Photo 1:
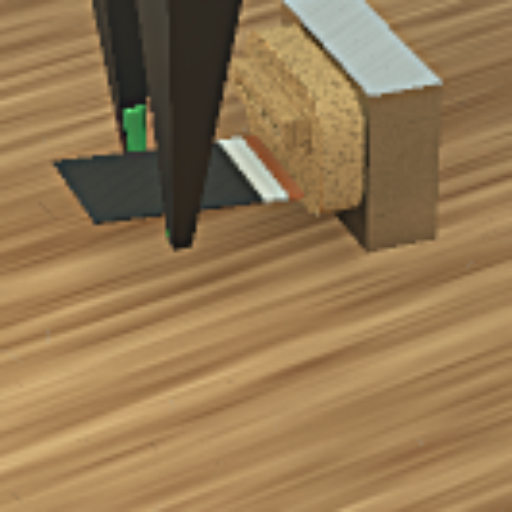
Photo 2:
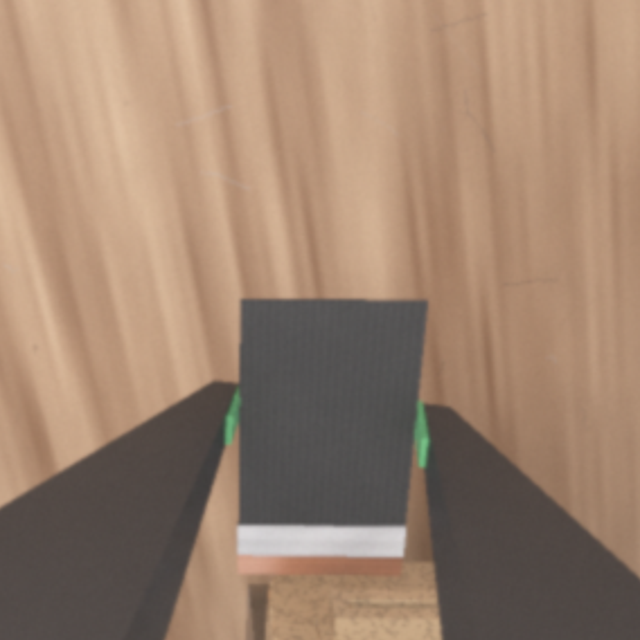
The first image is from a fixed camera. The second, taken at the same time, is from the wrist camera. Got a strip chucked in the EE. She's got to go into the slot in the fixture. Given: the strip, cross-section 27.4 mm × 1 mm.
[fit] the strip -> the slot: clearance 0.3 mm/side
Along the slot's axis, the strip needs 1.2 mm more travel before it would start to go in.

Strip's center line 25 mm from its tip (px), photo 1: (180, 179)
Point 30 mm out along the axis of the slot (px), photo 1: (135, 126)
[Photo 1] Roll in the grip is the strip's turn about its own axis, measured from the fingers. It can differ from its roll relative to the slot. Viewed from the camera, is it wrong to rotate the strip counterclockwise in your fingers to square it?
Yes
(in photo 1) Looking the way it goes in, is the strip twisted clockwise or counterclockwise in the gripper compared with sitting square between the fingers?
It's twisted counterclockwise in the gripper.
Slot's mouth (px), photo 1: (256, 104)
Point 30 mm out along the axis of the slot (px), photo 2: (457, 441)
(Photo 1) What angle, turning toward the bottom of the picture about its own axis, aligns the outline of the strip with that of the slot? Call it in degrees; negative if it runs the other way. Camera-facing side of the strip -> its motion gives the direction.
-3
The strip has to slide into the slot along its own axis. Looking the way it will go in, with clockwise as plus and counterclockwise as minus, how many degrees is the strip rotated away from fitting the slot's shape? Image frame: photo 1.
+3°
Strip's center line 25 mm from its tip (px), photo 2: (325, 448)
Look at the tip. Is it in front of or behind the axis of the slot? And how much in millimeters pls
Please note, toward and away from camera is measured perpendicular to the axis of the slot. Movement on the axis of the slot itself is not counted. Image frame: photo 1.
In front, 13 mm
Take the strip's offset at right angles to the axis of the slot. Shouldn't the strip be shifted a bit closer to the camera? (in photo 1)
No
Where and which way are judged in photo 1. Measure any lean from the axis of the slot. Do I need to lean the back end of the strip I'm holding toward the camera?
No.
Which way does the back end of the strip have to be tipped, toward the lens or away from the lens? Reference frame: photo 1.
Away from the lens
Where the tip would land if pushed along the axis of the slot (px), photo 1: (285, 165)
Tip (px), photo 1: (280, 166)
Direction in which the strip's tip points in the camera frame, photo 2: [0.00, 0.90, 0.43]
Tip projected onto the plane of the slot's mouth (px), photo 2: (318, 578)
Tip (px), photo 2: (319, 572)
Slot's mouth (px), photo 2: (435, 604)
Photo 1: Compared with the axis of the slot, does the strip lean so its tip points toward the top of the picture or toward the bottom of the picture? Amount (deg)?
Down, 3°
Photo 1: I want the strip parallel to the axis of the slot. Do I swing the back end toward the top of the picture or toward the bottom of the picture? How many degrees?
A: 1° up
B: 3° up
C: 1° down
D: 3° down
D
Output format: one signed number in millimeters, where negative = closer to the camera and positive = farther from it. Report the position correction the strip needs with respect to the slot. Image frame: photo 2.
-2
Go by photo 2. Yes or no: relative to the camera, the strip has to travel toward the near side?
Yes
